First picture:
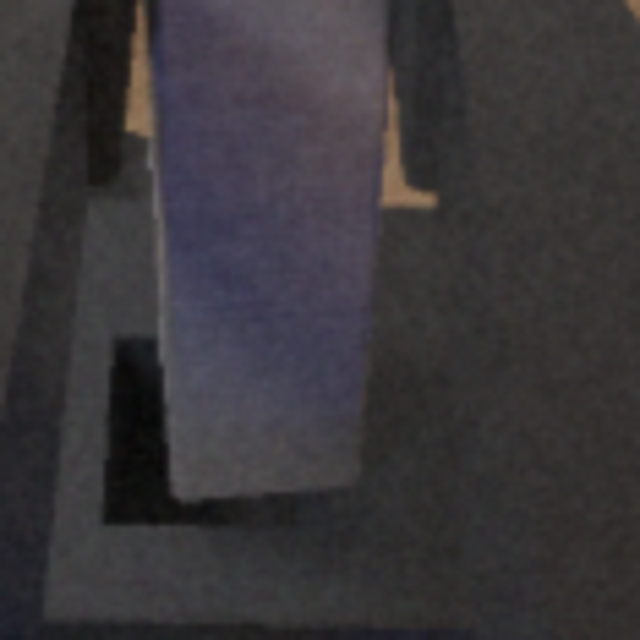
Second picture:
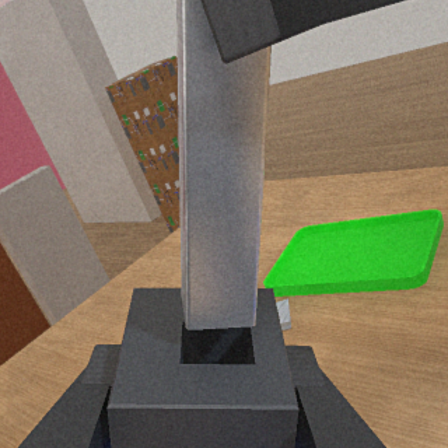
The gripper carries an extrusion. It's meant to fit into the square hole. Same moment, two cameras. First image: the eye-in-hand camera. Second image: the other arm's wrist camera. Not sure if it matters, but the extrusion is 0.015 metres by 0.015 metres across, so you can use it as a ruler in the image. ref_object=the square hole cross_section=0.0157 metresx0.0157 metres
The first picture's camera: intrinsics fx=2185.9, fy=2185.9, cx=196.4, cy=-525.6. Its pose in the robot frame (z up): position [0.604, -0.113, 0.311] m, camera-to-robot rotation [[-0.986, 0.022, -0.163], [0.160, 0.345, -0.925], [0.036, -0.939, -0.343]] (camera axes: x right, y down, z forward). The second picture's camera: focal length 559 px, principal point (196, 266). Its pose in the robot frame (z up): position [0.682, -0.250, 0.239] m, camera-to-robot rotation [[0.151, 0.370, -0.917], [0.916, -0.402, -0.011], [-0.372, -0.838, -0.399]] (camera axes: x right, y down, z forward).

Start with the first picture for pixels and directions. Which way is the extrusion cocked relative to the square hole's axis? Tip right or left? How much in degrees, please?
0.0°
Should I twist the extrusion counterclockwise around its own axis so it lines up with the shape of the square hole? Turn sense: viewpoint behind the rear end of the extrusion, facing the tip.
no
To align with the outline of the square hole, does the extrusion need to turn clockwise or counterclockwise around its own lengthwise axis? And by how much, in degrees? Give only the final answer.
6.2° clockwise
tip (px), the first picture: (257, 400)
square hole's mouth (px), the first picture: (201, 429)
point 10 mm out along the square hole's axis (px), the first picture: (199, 372)
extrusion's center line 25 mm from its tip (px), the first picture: (259, 242)
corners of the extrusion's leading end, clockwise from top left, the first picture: (159, 319), (338, 305), (362, 485), (172, 501)
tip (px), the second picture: (217, 309)
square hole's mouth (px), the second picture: (216, 341)
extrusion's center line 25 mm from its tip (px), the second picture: (218, 204)
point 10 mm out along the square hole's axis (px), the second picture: (217, 303)
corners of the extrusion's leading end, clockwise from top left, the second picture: (181, 293), (244, 290), (256, 326), (186, 330)
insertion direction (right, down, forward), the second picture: [0.00, 0.88, 0.47]
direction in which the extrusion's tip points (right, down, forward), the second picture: [0.00, 0.88, 0.47]
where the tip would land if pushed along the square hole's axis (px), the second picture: (216, 329)
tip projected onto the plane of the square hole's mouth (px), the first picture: (257, 431)
